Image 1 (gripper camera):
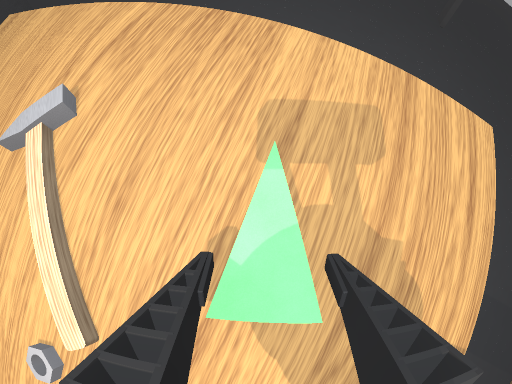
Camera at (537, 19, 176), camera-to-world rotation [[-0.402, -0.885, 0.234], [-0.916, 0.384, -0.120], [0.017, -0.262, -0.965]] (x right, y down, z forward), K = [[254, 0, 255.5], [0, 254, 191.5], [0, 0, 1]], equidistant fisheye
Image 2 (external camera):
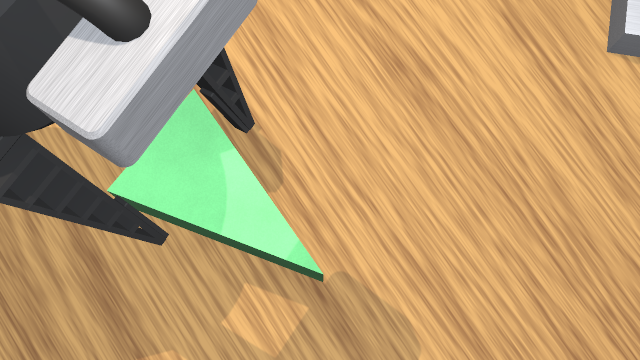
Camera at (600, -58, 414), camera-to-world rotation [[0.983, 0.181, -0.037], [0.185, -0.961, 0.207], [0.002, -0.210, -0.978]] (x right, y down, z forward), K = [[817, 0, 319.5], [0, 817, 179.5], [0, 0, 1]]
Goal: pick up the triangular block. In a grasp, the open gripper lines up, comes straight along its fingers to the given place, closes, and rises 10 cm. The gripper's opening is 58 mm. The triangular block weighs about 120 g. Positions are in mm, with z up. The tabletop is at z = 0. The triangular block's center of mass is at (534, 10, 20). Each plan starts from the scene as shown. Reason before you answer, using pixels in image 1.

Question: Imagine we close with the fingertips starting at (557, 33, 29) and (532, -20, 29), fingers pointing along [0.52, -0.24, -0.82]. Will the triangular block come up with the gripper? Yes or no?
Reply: Open fingertips: (216, 238) and (315, 240)
Their height above the table: 29 mm
Way in: clear.
The fingers overlap it by 16 mm from their tips.
Width at the pads: 42 mm
Once gripped, the pads press on it about 20° from head-on.
Weight: about 120 g
Center of mass: (266, 259)
The pads can hold that.
Answer: Yes

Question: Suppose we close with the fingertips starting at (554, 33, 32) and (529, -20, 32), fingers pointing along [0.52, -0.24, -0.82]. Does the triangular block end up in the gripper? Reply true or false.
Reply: Open fingertips: (218, 242) and (318, 244)
Their height above the table: 32 mm
Way in: clear.
The fingers overlap it by 14 mm from their tips.
Width at the pads: 43 mm
Once gripped, the pads press on it about 20° from head-on.
Weight: about 120 g
Center of mass: (266, 259)
The pads can hold that.
Answer: true
